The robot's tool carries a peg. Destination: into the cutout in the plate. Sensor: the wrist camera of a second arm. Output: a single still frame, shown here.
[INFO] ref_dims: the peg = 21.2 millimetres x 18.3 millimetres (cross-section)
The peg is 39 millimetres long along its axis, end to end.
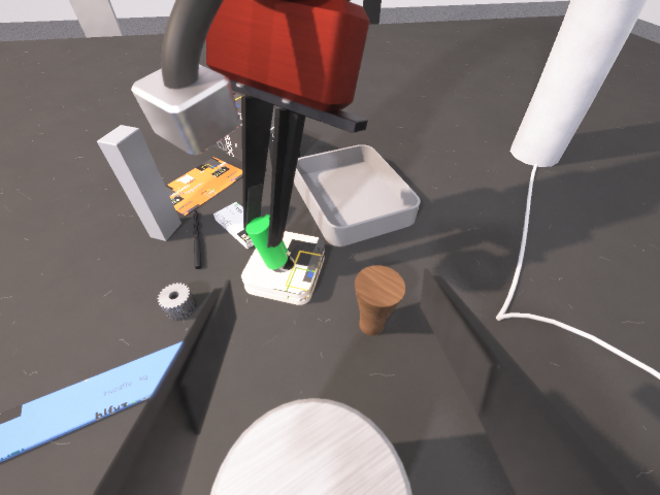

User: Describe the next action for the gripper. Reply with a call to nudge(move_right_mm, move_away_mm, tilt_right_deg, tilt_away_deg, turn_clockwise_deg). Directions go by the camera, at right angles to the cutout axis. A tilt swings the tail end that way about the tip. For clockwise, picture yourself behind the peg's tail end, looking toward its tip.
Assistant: nudge(3.9, -0.4, 13, -6, -21)
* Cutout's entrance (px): (281, 262)
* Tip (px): (276, 261)
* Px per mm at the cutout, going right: 1.3
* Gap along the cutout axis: 2.6 mm
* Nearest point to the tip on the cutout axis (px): (281, 260)
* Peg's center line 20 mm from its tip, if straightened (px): (273, 243)
